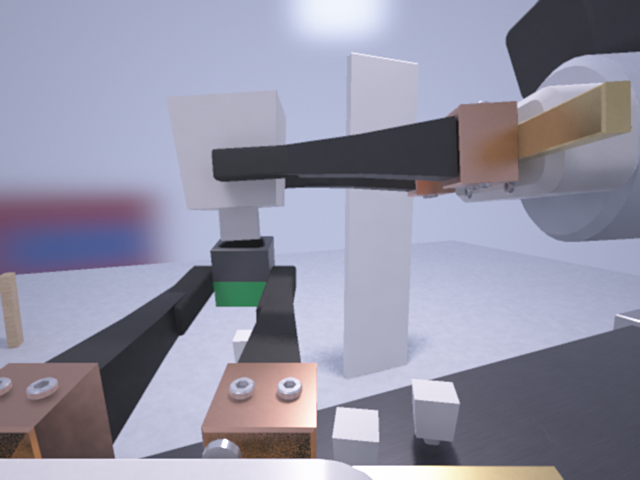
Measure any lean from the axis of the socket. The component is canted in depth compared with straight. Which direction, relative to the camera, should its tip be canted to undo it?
Away from the camera
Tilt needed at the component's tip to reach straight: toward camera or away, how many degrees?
Away, 15°
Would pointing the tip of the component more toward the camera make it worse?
Yes
